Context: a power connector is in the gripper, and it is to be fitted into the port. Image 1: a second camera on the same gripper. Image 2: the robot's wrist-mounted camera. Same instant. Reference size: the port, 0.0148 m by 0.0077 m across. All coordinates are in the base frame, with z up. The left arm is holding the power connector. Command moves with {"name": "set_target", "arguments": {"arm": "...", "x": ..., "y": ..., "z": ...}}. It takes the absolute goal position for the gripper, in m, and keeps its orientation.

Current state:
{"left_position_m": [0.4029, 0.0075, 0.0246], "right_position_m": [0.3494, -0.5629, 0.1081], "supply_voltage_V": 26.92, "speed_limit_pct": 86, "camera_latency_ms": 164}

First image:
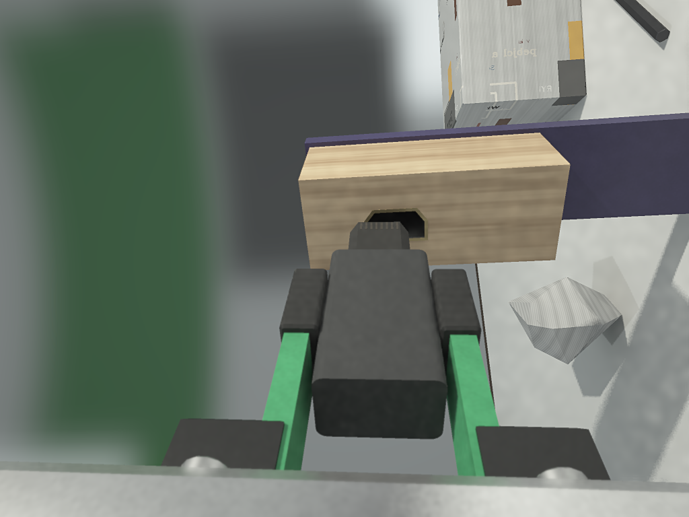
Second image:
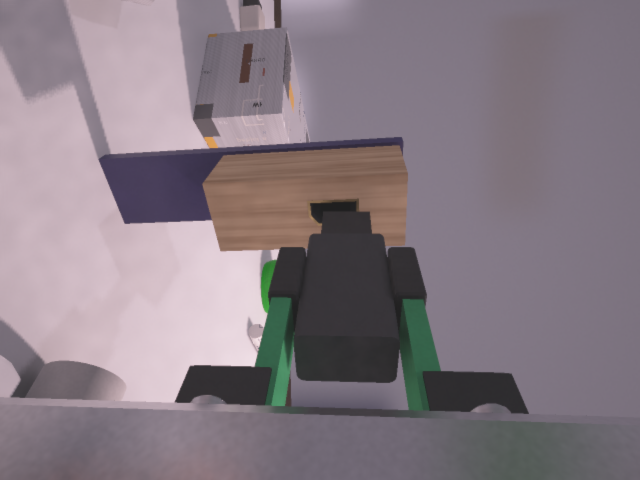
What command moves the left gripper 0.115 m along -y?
{"name": "set_target", "arguments": {"arm": "left", "x": 0.4029, "y": -0.1075, "z": 0.0246}}
